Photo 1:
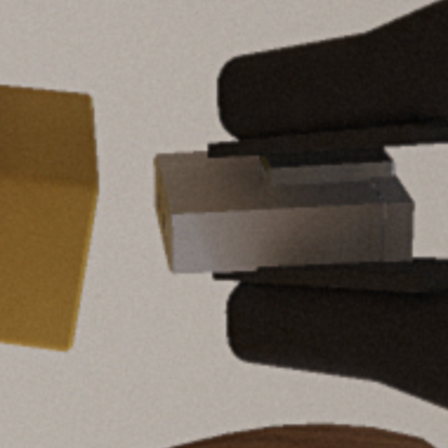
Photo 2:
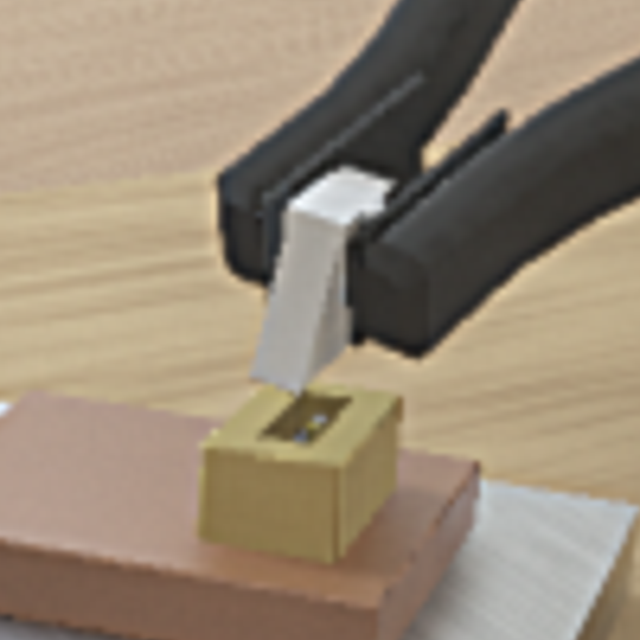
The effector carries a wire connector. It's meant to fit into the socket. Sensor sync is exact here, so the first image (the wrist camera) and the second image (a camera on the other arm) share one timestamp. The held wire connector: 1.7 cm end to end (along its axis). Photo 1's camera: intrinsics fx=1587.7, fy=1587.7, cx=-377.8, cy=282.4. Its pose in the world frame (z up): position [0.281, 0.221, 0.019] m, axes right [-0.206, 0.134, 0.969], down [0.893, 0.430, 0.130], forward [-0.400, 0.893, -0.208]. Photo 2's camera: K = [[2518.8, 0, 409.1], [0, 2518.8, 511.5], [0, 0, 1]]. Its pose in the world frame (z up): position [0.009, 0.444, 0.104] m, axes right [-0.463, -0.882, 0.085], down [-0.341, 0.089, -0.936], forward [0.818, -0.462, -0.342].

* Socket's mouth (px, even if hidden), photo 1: [83, 215]
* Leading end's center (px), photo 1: [161, 211]
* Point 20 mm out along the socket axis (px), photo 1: [345, 246]
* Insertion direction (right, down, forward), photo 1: [-0.97, -0.13, 0.21]
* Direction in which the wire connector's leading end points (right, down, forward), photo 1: [-0.96, 0.04, 0.26]
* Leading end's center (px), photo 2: [298, 364]
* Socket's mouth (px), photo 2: [306, 417]
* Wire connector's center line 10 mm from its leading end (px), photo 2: [323, 267]
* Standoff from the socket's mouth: 6.3 mm
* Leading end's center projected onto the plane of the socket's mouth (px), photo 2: [294, 427]
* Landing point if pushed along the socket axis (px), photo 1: [82, 202]
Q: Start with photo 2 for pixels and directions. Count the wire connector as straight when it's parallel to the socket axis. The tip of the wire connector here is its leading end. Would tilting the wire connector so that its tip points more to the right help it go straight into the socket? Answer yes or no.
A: yes
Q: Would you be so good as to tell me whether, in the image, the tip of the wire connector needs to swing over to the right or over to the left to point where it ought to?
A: It needs to swing 10° over to the right.
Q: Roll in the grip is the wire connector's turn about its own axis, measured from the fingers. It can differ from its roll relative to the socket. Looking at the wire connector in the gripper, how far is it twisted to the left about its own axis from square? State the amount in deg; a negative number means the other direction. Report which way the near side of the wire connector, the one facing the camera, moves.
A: -19
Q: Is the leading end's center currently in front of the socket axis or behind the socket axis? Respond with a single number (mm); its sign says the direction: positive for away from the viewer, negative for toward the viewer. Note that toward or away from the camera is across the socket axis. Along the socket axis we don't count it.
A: -3.6
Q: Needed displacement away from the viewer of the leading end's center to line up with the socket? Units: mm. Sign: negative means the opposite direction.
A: 3.6
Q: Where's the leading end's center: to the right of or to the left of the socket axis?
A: Left
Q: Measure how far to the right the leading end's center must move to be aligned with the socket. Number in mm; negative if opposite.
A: 1.1
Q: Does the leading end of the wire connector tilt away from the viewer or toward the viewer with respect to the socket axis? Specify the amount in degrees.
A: 4° away
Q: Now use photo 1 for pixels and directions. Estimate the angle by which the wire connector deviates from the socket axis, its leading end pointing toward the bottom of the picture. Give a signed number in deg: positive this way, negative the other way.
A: 10
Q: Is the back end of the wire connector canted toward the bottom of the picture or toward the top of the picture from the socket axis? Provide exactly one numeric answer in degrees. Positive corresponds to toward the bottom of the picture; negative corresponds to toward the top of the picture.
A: -10
